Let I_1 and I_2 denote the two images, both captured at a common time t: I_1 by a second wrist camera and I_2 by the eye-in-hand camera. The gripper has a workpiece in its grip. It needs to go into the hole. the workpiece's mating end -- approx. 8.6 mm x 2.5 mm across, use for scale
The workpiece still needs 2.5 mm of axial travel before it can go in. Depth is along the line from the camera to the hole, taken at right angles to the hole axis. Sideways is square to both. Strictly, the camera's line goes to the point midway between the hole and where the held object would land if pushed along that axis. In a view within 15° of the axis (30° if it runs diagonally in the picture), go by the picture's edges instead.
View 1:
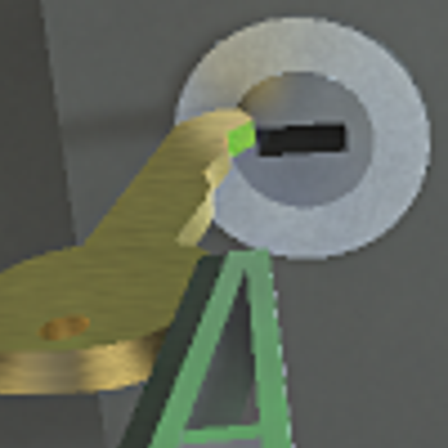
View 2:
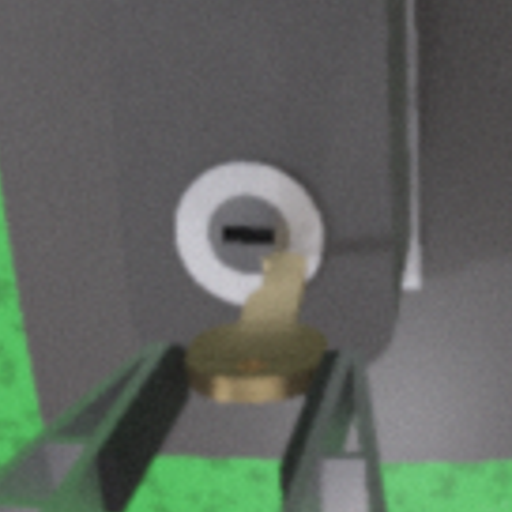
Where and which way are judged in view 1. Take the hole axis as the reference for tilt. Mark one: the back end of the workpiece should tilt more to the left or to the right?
right
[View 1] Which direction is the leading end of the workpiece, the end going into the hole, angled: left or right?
right
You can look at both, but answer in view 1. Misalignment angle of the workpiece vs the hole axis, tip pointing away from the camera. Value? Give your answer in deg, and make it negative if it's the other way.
-2
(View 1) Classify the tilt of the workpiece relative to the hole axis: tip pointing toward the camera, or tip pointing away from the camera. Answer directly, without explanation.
Toward
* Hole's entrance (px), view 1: (301, 139)
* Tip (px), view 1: (229, 122)
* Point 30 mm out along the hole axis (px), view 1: (242, 268)
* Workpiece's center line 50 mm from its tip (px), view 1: (55, 365)
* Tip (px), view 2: (283, 258)
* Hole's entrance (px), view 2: (248, 235)
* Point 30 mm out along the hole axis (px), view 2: (212, 301)
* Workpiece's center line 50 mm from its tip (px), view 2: (251, 386)
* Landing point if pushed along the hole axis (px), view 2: (286, 253)
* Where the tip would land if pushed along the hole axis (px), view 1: (235, 113)
